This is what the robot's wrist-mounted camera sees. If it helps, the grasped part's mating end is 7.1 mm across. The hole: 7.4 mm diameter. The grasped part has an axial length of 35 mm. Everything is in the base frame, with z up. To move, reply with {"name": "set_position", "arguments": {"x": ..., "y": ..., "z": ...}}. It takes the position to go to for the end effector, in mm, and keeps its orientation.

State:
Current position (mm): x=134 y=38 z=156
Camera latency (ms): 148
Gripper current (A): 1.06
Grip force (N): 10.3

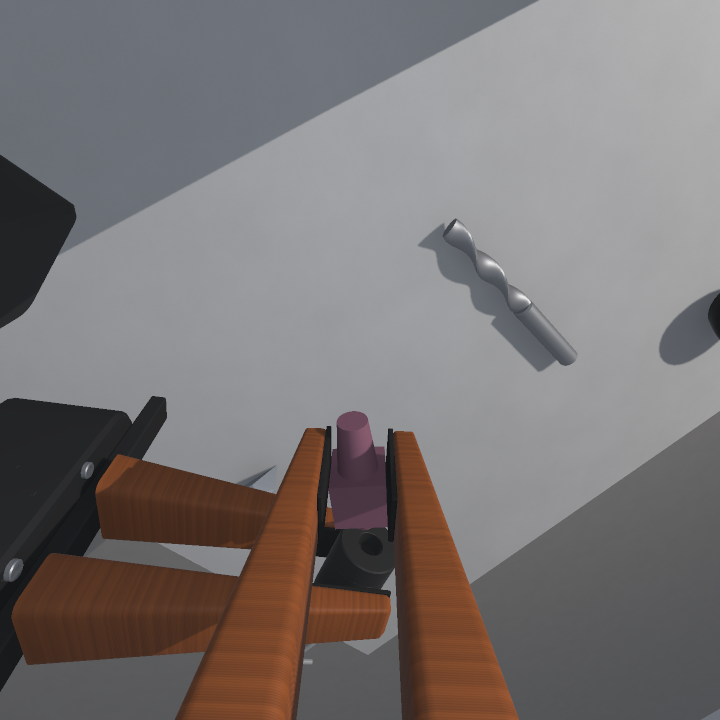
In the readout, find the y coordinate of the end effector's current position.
38
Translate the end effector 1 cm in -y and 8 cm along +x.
{"name": "set_position", "arguments": {"x": 214, "y": 28, "z": 156}}
